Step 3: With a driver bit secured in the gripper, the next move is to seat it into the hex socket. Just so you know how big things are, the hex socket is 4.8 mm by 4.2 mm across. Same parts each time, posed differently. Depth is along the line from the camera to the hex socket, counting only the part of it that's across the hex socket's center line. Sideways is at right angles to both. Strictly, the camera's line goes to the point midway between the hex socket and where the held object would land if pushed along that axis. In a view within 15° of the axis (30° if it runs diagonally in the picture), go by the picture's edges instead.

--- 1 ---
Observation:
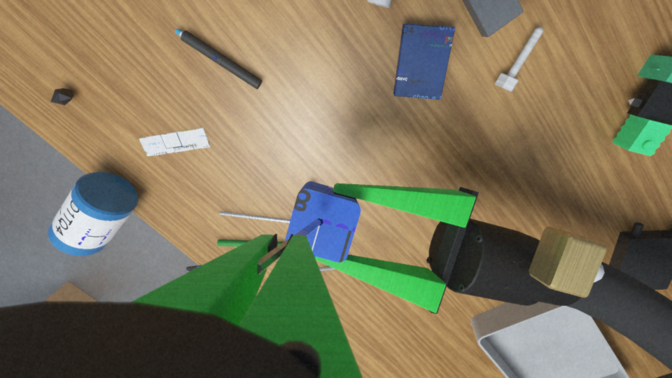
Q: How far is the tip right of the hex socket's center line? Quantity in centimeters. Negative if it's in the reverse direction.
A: -0.1

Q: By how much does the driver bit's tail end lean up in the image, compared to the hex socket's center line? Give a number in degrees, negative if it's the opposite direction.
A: 3

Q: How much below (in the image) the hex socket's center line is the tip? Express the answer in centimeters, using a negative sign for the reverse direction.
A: -0.2

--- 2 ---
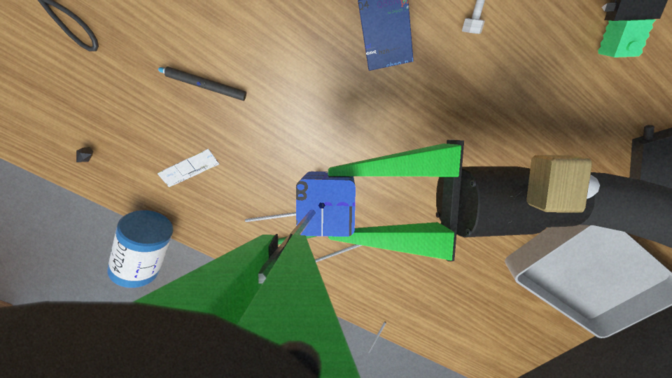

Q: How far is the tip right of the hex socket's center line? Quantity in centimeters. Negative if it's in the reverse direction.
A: -0.3

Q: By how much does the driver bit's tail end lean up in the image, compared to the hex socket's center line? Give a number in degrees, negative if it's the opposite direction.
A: 0

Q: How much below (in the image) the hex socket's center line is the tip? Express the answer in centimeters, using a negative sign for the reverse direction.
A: -0.3

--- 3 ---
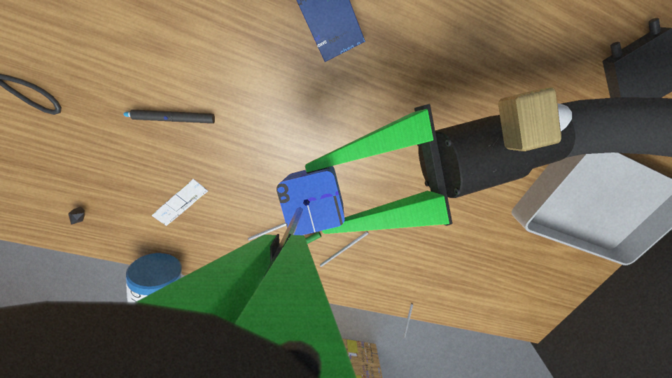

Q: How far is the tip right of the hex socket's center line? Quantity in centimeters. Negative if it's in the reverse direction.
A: -0.1

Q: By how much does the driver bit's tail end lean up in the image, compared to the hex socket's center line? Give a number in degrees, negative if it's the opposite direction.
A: -1

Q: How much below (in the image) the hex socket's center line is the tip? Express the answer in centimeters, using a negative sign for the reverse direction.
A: -0.2

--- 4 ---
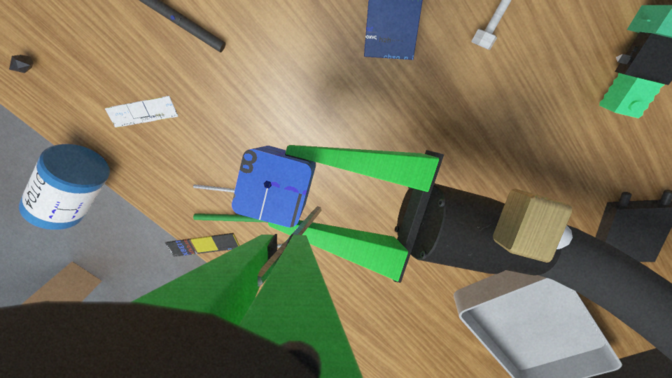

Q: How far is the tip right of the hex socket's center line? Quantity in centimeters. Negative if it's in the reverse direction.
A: 2.8

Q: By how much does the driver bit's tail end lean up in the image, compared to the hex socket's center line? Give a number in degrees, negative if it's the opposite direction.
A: -2

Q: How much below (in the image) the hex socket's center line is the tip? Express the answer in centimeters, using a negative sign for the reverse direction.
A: 1.4

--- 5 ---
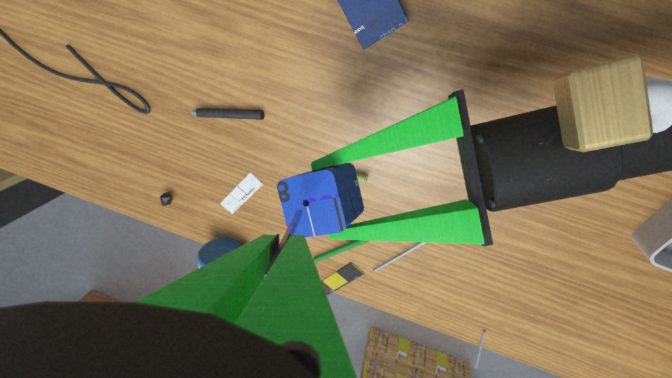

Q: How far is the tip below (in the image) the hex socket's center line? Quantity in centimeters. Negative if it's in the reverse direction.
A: 0.3

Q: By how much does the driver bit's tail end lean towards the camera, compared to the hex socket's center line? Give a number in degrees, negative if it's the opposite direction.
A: 18

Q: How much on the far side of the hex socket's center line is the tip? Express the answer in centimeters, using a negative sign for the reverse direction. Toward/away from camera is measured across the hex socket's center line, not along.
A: 0.0

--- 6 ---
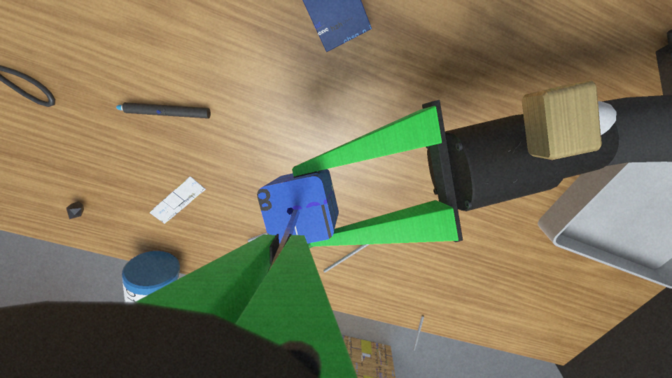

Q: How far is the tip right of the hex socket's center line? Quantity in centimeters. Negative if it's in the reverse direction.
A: 0.4

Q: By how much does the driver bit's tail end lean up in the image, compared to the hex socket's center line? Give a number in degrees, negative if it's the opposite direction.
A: 1

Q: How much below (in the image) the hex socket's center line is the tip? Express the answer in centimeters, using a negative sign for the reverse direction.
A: 0.0

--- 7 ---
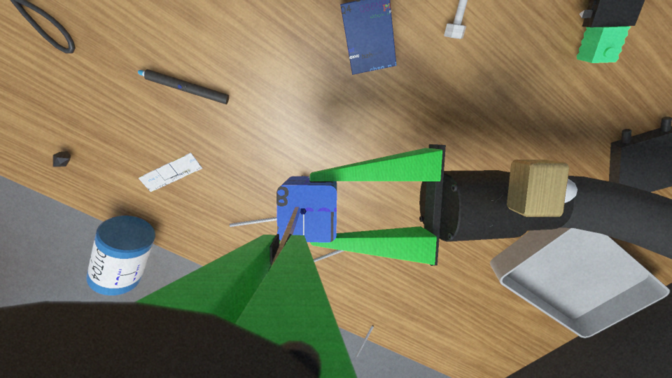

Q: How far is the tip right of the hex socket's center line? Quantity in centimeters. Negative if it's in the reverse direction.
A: 0.0

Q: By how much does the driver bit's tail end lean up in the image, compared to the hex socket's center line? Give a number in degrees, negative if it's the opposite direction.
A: -2

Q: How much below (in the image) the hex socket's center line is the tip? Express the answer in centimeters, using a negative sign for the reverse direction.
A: -0.7

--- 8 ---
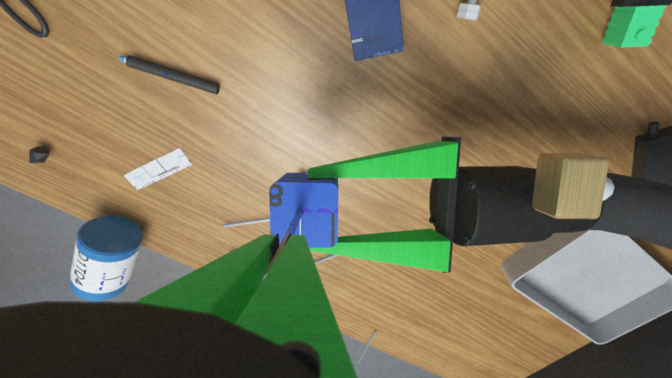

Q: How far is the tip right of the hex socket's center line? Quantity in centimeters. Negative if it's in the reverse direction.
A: 0.0

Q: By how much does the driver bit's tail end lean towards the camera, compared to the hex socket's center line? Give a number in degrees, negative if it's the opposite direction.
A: 0

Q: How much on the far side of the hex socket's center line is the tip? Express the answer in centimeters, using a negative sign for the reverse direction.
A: 0.0
